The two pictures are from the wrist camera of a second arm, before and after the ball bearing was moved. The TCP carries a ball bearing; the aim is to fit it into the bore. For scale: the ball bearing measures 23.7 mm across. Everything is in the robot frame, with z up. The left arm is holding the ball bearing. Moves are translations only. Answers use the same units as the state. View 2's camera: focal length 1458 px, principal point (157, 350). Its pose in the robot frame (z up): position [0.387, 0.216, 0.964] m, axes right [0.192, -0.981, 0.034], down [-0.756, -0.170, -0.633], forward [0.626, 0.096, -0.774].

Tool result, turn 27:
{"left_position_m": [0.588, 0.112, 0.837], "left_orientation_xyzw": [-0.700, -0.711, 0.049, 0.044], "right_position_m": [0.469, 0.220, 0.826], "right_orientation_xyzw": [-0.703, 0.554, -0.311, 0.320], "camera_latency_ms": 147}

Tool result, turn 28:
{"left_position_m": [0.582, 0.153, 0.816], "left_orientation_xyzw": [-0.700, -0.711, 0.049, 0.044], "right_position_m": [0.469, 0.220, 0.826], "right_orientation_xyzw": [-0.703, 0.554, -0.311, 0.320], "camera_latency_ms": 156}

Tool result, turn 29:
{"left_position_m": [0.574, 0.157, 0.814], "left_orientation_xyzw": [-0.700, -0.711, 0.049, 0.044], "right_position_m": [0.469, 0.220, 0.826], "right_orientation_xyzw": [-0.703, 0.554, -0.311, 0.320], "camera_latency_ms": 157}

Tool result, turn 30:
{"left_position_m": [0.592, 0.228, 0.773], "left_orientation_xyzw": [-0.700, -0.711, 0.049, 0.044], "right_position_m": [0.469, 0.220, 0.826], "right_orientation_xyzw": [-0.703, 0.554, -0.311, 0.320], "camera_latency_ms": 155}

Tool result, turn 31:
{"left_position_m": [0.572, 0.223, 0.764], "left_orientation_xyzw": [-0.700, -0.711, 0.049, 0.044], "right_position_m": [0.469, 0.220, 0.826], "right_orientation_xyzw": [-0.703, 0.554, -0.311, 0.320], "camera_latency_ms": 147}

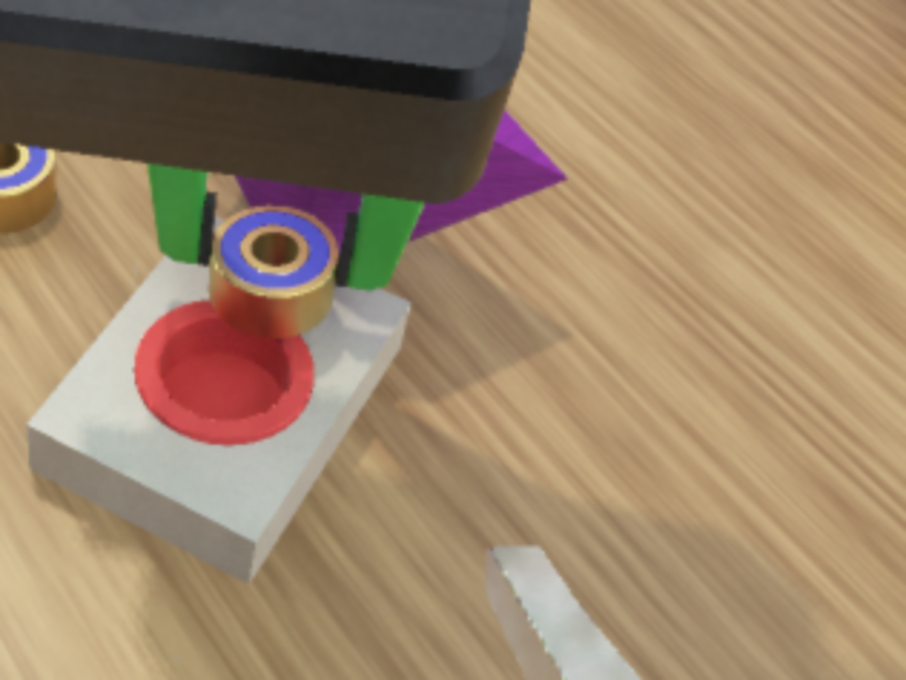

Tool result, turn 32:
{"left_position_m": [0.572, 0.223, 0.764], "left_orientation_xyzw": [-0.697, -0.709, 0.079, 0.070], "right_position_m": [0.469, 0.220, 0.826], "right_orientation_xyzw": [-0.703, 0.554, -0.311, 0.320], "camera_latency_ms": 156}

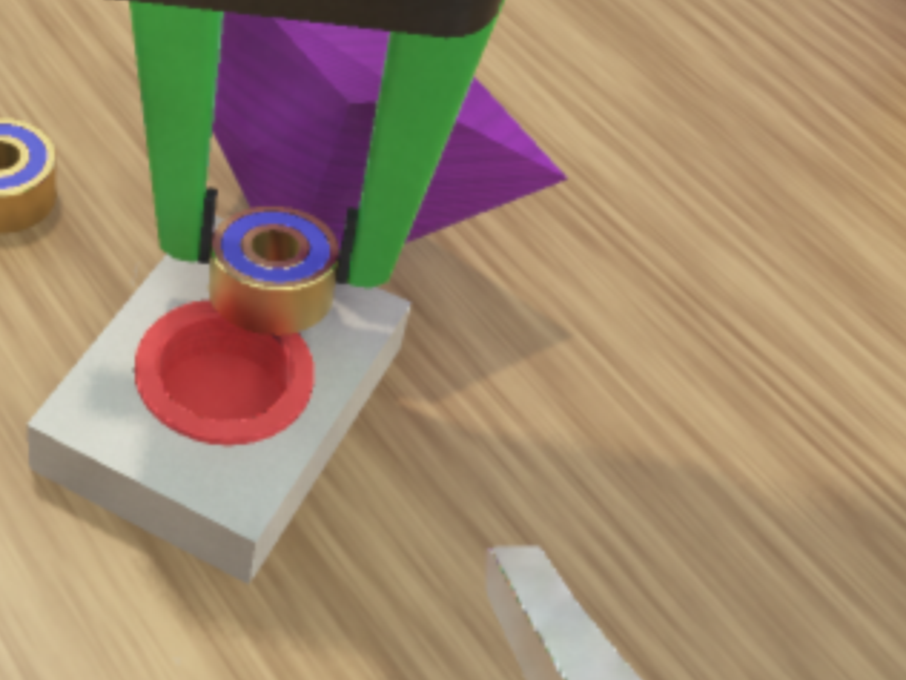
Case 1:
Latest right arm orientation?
[-0.703, 0.554, -0.311, 0.320]

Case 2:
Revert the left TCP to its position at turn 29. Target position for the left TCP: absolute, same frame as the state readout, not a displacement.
[0.574, 0.157, 0.814]
